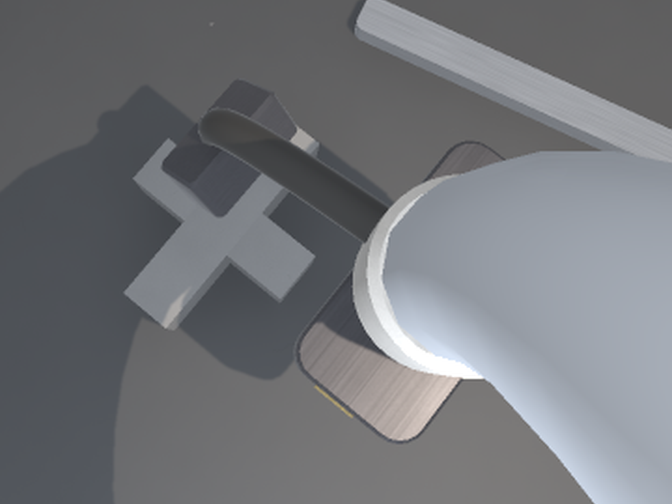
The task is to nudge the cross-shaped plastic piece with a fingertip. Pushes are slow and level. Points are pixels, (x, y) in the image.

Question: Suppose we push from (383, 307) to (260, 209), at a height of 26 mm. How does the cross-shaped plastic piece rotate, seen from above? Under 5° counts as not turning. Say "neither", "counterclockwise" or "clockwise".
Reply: counterclockwise
